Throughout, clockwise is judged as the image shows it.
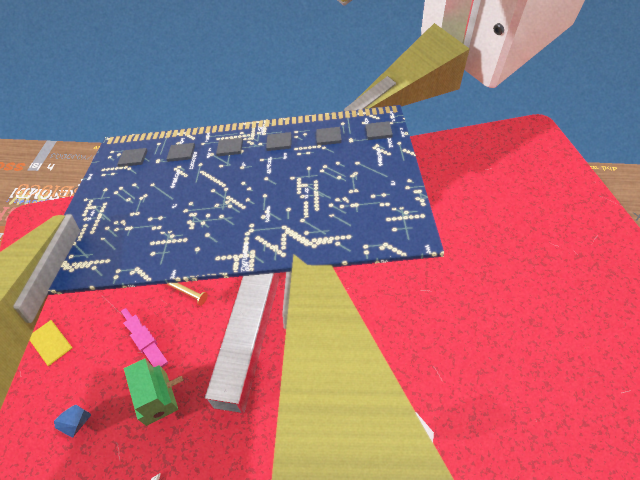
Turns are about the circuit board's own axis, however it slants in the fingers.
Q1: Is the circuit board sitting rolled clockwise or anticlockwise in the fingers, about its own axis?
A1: anticlockwise
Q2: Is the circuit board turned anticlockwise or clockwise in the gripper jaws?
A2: anticlockwise
